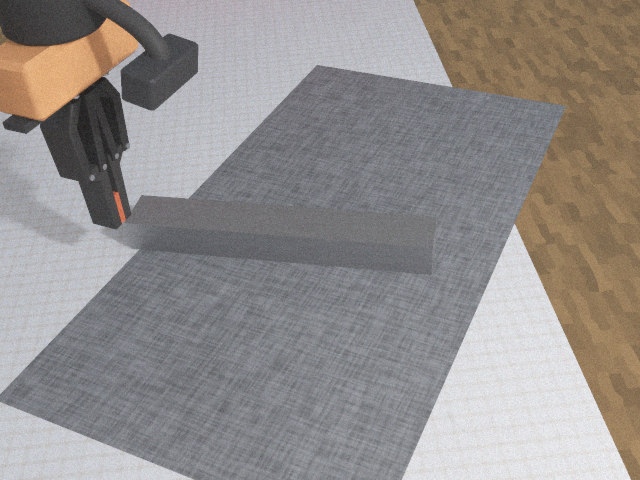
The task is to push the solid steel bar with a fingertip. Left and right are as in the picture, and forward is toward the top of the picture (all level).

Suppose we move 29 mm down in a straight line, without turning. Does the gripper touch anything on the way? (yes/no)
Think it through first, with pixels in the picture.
Path of the gripper's tip: (112, 218) to (120, 246)
Height above the table: 49 mm to 20 mm
Nothing is in the way.
Answer: no
